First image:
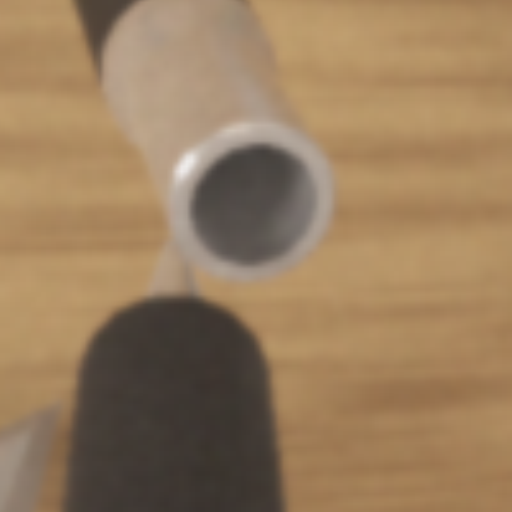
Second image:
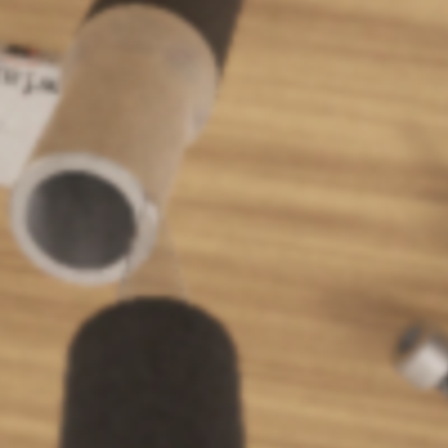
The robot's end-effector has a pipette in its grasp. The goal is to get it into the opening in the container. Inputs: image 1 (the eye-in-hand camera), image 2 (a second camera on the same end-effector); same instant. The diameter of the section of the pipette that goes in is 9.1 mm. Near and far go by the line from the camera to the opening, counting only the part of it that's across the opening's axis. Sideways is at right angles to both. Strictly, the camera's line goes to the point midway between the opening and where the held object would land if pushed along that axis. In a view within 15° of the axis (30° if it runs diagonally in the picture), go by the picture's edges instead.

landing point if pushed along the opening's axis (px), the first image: (173, 246)
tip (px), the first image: (174, 248)
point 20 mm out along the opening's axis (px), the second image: (32, 338)
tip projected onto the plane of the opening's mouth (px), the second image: (152, 199)
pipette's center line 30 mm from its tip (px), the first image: (174, 424)
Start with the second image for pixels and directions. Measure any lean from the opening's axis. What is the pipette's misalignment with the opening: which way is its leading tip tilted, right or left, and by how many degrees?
Left, 11 degrees
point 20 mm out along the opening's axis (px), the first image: (308, 317)
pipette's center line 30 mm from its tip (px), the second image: (152, 411)
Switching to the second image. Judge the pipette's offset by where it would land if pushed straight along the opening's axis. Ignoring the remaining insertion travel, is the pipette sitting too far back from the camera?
No.
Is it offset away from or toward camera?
Toward
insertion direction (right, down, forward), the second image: [0.18, -0.33, 0.93]
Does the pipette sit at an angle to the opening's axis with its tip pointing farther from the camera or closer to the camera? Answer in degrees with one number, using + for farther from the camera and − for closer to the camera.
0
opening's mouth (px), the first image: (254, 205)
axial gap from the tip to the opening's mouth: 0.3 mm
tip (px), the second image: (152, 201)
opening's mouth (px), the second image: (80, 221)
